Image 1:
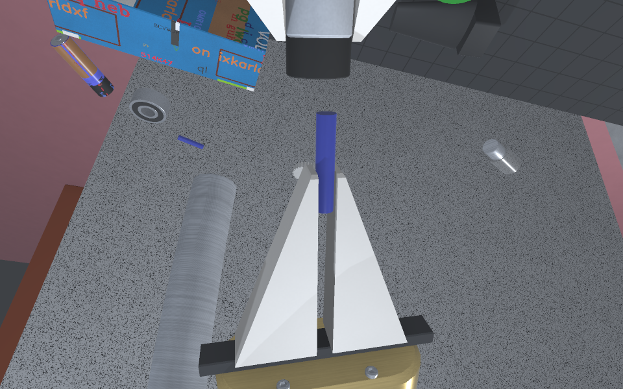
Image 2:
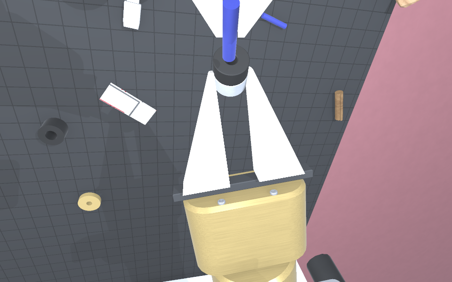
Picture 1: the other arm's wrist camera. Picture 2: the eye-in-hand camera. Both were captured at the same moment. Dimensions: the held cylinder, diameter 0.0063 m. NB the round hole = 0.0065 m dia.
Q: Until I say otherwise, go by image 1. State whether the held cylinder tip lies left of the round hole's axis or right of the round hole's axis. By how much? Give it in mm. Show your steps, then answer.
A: Tip at [326, 113], round hole at [318, 75]
Gap along the axis ≈ 10.4 mm
Pushed straight in, it lands at [327, 77]
Its miss has a component of 9.4 px right
Scale that way ≈ 3.33 px/mm
Offset = 9.4 / 3.33 = 2.8 mm
Answer: Right, 2.8 mm

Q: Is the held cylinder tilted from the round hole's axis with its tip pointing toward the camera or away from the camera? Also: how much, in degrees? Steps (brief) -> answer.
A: Tip at [326, 113]
30 mm back along its center line: [324, 202]
If it were straight, that would be at [323, 201]
The difference has a component of 0.8 px toward the camera
At about 1.28 px/mm, that's 0.8 / 1.28 = 0.6 mm
Its back end leans asin(0.6 / 30) = 1° that way, so its tip points away from the camera
Answer: Away, 1°

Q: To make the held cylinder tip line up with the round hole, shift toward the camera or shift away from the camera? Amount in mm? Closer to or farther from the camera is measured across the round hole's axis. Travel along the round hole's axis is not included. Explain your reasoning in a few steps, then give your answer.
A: Image 1: tip at [326, 113], round hole at [318, 75]
Image 2: tip at [228, 56], round hole at [231, 59]
Let g be the gap along the axis, d the offset away from image 1's camera, and s the offset to the right in image 1
s ≈ 2.8 mm
In image 1 it looks 10.9 mm out along the axis: 0.99 g - 0.12 d = 10.9
In image 2 it looks 1.2 mm out along the axis: 0.58 g + 0.78 d - 0.22 s = 1.2
Solving: g = 10.4 mm, d = -5.4 mm
Answer: Away, 5.4 mm
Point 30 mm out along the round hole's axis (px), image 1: [316, 167]
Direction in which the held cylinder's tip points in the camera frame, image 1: [0.01, -0.92, -0.40]
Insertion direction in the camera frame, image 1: [0.01, -0.91, -0.42]
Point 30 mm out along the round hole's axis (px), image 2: [233, 15]
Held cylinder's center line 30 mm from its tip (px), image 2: [231, 8]
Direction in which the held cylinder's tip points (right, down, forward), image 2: [-0.02, 0.30, 0.95]
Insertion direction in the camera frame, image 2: [-0.02, 0.32, 0.95]
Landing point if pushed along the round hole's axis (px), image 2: [228, 68]
